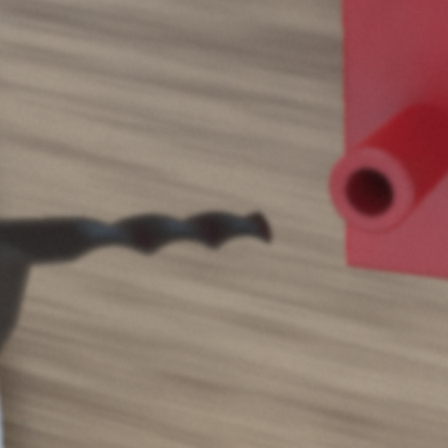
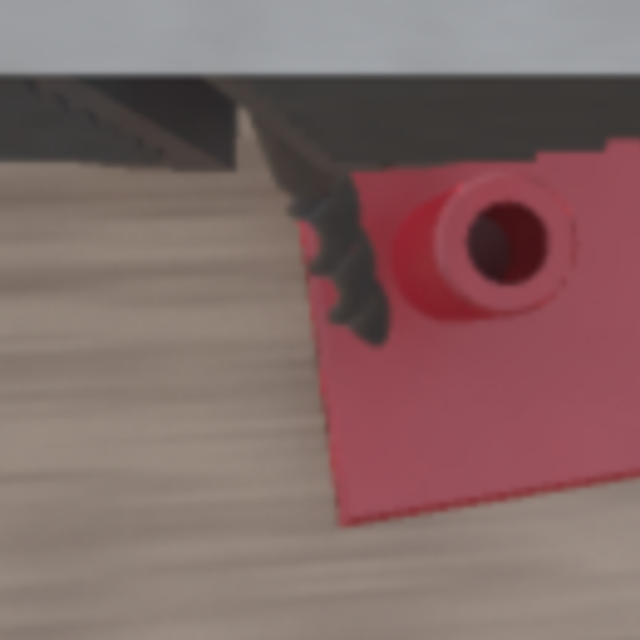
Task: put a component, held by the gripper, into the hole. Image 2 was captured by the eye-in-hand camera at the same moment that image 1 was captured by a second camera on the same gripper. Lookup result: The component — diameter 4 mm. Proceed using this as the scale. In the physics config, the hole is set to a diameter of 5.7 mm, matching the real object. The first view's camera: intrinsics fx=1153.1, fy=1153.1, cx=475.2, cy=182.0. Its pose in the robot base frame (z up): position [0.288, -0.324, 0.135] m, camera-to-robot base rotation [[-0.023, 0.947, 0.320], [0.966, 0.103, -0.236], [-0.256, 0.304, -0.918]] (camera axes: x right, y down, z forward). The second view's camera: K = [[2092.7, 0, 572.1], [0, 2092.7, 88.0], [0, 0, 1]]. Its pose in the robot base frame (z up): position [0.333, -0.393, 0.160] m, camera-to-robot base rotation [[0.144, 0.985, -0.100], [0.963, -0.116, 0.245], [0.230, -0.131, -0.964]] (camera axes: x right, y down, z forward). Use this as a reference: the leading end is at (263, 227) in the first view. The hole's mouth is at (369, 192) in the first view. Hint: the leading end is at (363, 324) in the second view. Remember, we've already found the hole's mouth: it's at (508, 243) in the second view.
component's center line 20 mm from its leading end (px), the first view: (136, 235)
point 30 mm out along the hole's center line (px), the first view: (247, 304)
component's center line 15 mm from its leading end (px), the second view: (338, 250)
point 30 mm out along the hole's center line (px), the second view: (622, 208)
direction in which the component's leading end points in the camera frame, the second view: [0.00, 0.38, 0.92]
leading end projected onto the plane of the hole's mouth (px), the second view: (355, 325)
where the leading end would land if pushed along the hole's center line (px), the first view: (277, 215)
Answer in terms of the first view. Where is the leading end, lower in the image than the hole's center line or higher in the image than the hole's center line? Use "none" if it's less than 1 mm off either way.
lower
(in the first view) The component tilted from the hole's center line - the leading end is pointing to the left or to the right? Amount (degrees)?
10° right
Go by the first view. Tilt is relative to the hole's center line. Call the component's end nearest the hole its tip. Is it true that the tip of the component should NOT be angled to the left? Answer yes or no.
no
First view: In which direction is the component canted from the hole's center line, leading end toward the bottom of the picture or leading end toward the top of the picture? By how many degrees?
17° down
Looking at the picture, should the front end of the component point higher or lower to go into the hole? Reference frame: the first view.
higher
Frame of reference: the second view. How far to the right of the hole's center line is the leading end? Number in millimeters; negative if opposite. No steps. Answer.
-10.1
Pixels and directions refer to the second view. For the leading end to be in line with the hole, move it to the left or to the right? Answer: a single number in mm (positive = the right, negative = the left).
10.1
